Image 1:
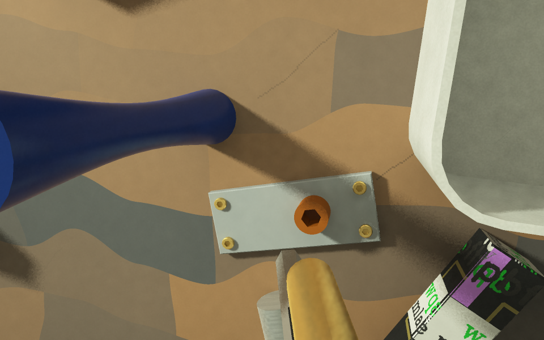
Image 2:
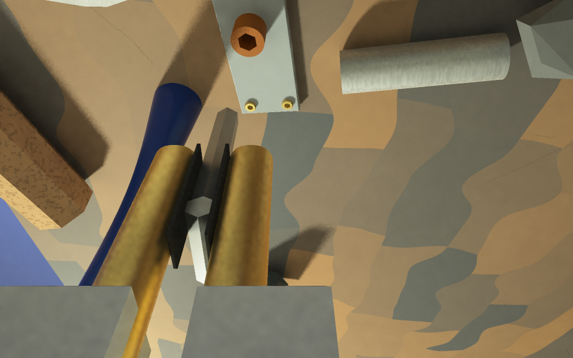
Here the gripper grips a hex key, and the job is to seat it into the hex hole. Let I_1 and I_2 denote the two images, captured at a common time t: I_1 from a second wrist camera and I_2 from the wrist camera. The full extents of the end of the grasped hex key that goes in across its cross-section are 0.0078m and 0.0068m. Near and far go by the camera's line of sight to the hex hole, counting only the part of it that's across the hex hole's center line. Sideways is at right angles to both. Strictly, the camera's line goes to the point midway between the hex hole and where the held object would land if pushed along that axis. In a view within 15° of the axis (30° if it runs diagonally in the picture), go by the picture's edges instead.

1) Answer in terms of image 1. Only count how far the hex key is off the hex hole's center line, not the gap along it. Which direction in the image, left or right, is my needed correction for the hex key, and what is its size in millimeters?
Right, 1 mm

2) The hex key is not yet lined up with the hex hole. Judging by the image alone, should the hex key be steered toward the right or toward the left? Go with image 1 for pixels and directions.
Toward the right

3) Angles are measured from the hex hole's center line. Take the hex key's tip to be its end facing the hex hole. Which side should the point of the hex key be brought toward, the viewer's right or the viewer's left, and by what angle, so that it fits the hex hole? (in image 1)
The viewer's right, 16°

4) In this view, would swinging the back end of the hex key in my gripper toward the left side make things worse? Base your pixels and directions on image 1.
No

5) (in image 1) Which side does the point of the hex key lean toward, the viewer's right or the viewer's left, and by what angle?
The viewer's left, 16°

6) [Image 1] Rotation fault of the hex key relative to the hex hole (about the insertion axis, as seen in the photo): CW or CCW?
CW

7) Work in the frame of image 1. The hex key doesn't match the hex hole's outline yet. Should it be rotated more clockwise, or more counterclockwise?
It should be rotated more counterclockwise.

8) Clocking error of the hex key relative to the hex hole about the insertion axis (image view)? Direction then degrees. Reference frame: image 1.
CW 7 deg
